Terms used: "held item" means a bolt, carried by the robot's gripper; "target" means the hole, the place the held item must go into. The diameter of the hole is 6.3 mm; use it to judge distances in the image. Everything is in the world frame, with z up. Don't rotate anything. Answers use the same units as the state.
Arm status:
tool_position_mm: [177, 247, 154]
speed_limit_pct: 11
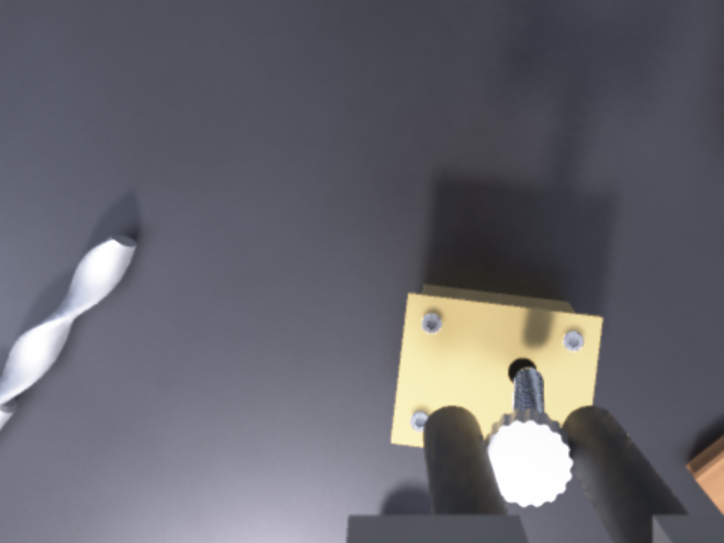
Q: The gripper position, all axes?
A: [177, 247, 154]
